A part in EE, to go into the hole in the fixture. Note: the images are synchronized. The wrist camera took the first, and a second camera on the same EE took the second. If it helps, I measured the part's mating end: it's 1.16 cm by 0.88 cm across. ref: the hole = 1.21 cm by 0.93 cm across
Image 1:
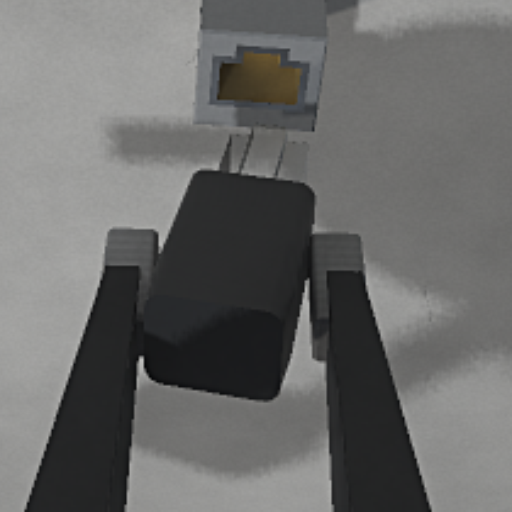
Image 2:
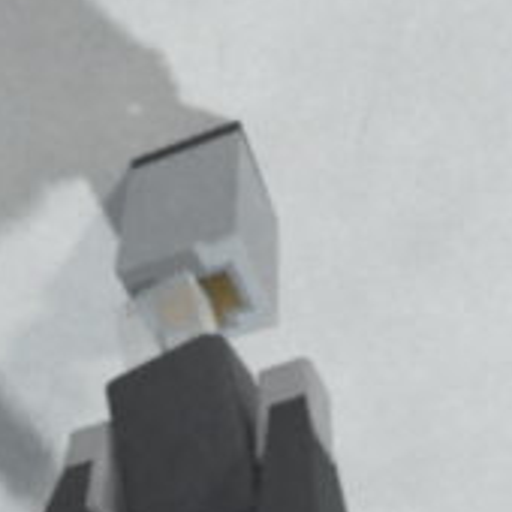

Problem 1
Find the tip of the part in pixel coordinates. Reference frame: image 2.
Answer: [160, 301]
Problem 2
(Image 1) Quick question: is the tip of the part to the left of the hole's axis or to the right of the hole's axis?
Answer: right
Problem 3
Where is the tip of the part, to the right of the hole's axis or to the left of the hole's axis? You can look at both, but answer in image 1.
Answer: right
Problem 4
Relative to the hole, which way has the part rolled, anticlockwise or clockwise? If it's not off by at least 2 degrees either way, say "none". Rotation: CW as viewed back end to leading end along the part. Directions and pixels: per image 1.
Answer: anticlockwise
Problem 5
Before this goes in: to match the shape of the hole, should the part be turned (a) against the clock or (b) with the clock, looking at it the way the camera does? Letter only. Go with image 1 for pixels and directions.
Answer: b
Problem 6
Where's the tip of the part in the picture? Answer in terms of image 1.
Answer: [269, 157]
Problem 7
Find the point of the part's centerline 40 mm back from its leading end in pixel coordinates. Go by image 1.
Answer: [213, 342]
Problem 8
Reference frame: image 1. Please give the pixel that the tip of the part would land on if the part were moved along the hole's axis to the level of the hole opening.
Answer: [268, 121]
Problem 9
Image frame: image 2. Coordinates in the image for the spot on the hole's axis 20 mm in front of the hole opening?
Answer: [190, 395]
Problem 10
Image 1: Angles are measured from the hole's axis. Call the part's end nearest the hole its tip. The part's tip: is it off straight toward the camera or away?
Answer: Away, by 11°.
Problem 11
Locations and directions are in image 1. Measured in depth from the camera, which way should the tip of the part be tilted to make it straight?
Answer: Toward the camera
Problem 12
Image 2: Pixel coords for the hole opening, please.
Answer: [197, 299]
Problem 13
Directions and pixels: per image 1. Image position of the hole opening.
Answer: [258, 83]
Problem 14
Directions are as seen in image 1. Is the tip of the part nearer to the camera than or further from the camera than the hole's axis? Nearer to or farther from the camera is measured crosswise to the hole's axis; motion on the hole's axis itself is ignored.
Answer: further
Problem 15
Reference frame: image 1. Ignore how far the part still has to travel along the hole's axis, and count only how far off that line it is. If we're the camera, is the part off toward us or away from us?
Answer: away from us
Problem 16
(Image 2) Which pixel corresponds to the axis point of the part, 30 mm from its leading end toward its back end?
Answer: [202, 475]
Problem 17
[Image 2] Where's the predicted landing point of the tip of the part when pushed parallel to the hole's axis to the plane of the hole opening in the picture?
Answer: [164, 266]
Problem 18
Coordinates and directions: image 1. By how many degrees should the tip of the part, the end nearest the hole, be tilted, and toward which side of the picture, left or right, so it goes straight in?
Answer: 10° to the left
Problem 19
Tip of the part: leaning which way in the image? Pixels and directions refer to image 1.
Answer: Right
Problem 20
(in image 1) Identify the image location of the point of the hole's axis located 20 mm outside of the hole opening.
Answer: [259, 178]
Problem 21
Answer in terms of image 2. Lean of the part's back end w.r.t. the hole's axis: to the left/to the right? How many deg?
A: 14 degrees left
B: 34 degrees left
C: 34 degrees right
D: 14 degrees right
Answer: D
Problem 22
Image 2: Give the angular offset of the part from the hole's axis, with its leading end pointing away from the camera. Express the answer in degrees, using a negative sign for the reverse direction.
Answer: -4
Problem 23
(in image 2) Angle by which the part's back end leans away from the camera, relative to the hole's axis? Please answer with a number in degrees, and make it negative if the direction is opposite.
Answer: +4
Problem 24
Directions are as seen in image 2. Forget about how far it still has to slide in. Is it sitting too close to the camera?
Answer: Yes
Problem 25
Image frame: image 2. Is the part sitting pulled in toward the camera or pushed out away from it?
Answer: Pulled in toward the camera, 5 mm.
